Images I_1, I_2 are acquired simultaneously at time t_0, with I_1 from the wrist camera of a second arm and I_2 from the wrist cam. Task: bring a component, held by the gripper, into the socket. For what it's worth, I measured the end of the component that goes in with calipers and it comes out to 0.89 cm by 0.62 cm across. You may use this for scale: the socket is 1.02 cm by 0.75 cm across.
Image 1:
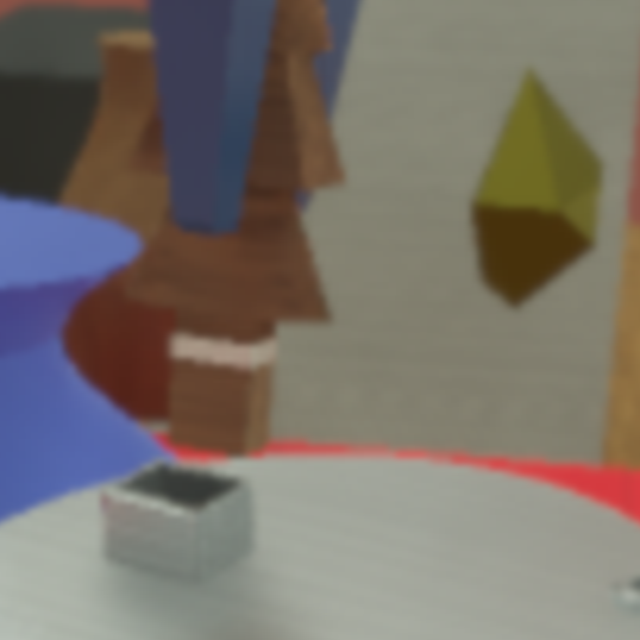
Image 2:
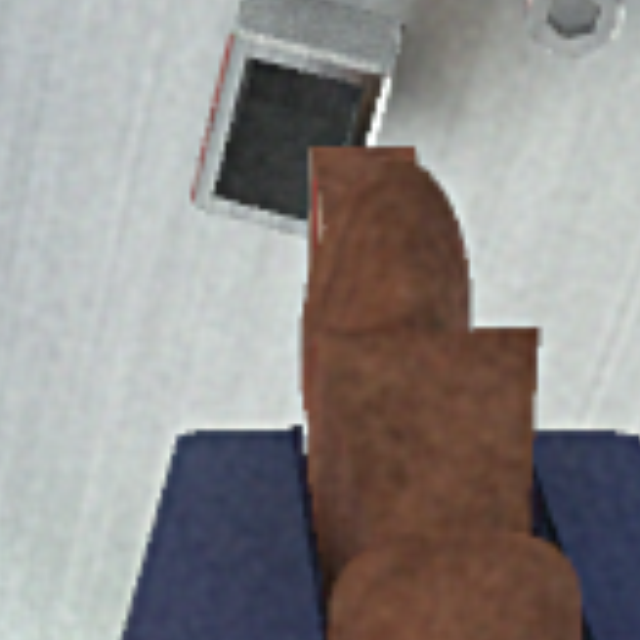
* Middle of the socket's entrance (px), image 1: [176, 485]
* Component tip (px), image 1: [217, 447]
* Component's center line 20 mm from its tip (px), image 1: [230, 258]
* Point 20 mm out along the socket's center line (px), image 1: [165, 303]
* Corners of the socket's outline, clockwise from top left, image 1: [116, 487], [159, 463], [236, 482], [193, 507]
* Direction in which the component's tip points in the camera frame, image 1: [-0.06, 0.95, 0.30]
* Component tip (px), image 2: [359, 206]
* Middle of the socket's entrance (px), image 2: [287, 142]
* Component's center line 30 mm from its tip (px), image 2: [417, 512]
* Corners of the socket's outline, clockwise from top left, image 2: [246, 56], [365, 86], [325, 226], [212, 196]
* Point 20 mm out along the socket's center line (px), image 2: [240, 306]
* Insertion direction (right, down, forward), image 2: [0.20, -0.52, 0.83]
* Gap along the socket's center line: 2.7 mm
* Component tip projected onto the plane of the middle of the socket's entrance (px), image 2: [363, 186]
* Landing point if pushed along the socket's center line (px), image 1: [218, 471]
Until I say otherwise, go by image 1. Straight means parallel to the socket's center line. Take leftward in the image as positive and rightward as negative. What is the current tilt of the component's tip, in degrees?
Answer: 7°
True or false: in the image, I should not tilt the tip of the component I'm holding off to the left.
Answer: True
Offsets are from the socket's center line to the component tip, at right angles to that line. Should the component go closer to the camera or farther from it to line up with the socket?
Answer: Closer
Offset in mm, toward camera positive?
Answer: -3.2 mm
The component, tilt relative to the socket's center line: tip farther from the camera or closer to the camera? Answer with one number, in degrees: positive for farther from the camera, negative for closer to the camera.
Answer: -9
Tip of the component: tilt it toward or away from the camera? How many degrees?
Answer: Away, 9°
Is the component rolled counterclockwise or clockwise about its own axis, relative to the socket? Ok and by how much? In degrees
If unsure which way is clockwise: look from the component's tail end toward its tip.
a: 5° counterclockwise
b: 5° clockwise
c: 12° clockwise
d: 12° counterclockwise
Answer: d
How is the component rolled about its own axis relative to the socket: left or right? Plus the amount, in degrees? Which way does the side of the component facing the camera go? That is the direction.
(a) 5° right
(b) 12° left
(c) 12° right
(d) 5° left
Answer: c
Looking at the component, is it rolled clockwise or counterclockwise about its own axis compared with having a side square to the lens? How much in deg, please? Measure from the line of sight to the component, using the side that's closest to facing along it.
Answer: Unclear from this view: somewhere between 41° clockwise and 6° clockwise. I'd look again from closer, or from another side.
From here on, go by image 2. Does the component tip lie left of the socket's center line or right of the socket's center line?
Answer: Right
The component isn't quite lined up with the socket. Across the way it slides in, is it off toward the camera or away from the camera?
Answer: away
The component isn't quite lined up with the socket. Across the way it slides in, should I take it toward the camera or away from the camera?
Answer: toward
